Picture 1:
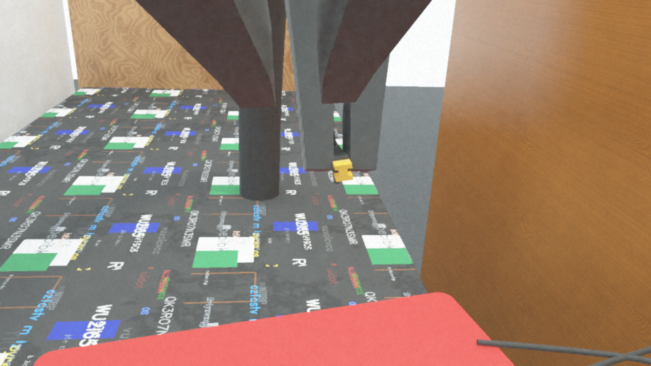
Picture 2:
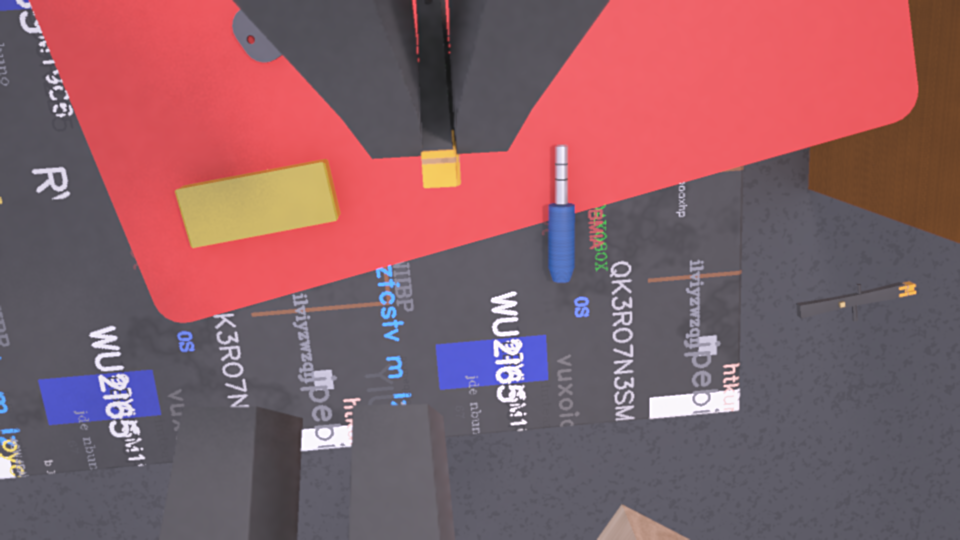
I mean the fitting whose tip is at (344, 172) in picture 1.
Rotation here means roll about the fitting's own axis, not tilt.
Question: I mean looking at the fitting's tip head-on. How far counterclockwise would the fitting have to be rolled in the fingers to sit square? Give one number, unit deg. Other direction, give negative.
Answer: -9.0
